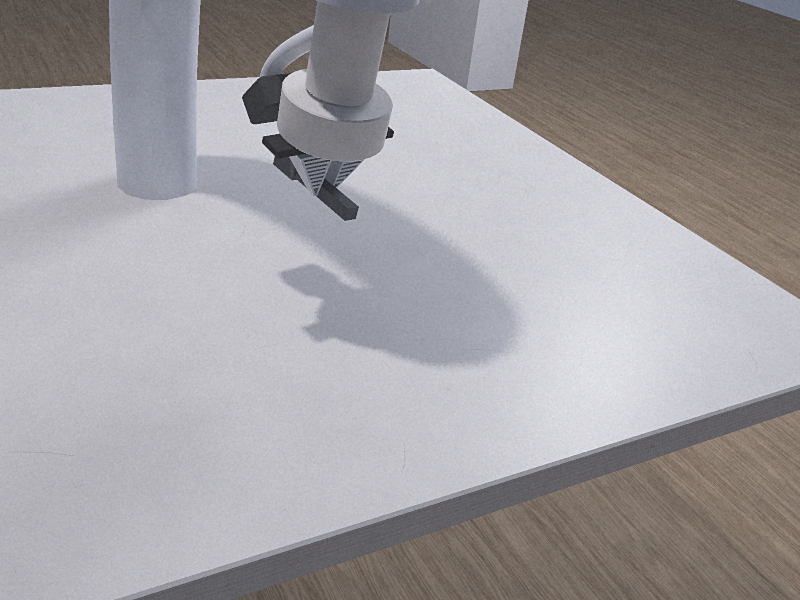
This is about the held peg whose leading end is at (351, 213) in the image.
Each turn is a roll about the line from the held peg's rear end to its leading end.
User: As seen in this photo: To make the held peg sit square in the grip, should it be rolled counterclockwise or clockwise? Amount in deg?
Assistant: Counterclockwise, 5°
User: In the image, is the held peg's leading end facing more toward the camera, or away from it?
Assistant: Toward
